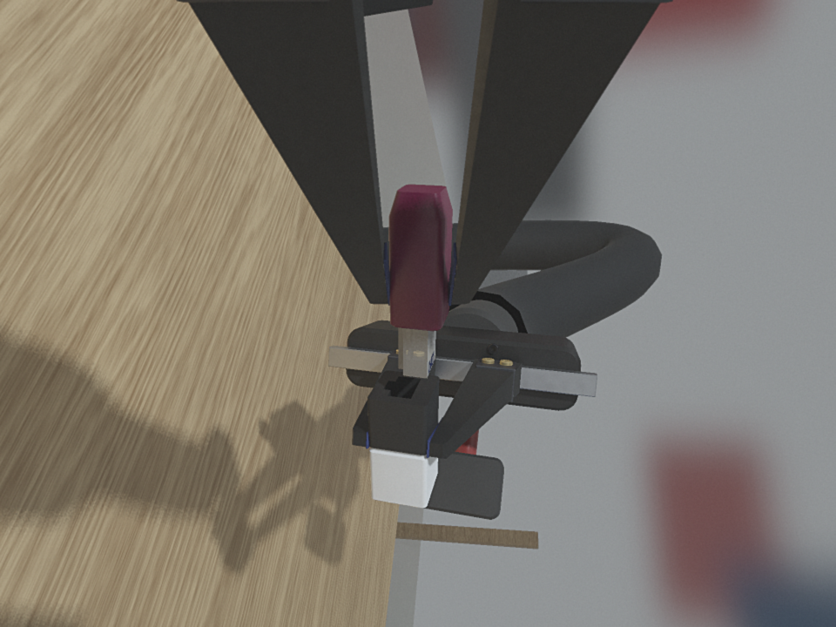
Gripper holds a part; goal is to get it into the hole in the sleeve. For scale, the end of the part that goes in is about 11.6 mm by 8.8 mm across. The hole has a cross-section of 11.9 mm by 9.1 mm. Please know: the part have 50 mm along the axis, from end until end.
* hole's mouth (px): (404, 387)
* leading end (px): (419, 367)
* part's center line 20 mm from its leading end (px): (420, 301)
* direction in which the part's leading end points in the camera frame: [-0.01, 0.92, 0.39]
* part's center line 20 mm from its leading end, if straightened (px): (419, 300)
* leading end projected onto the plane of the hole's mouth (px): (419, 388)
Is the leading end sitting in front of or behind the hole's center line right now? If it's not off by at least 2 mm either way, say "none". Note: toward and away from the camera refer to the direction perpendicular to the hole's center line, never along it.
none
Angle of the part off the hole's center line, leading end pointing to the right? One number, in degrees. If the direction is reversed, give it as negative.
-1
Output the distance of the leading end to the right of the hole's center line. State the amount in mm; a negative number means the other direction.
+4.3
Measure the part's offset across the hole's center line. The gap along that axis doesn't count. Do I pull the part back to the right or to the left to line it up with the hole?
left
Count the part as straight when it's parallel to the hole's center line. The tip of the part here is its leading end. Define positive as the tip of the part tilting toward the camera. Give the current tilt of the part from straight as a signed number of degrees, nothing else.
-2
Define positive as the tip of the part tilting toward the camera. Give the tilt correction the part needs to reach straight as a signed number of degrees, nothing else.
2
